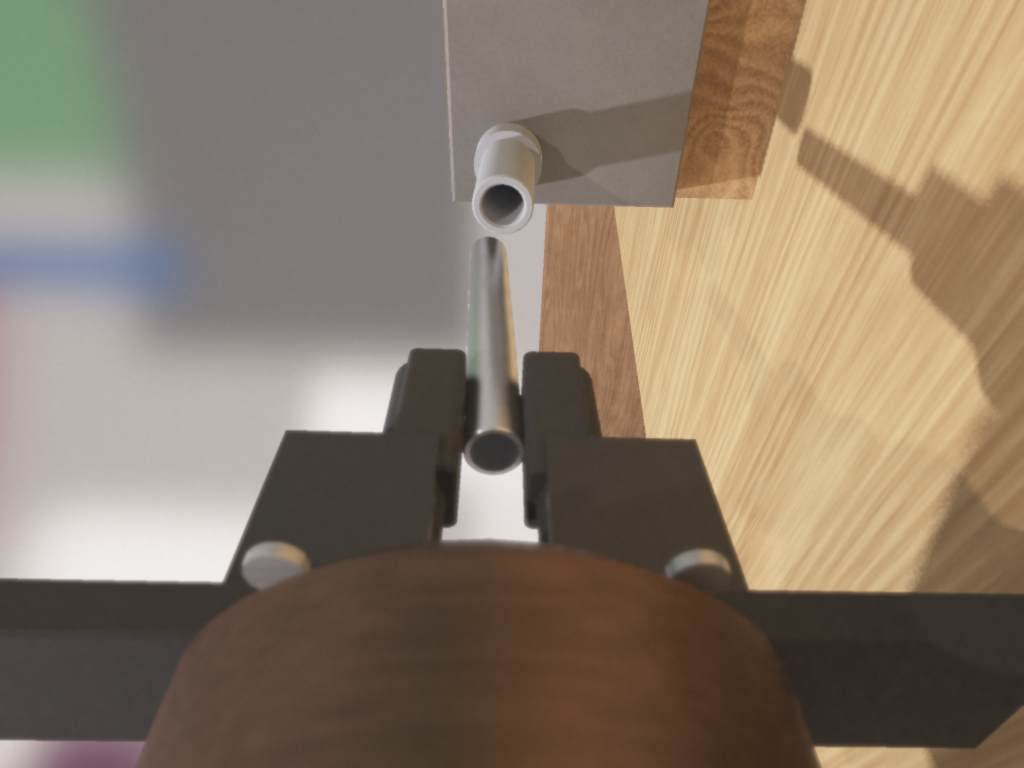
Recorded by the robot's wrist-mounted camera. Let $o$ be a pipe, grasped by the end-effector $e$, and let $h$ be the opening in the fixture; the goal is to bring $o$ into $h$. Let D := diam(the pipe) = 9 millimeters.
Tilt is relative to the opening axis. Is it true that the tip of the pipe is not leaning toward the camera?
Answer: Yes
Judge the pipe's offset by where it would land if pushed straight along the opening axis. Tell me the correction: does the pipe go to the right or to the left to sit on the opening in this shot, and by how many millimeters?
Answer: To the right, 1.9 millimeters
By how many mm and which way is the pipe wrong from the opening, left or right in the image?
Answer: 1.9 mm left
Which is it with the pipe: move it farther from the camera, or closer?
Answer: Move it closer to the camera, 9.7 mm.
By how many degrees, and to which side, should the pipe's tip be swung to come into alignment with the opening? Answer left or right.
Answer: 4 degrees, right
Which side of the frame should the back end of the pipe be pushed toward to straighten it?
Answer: Left
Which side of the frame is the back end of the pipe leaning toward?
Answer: Right
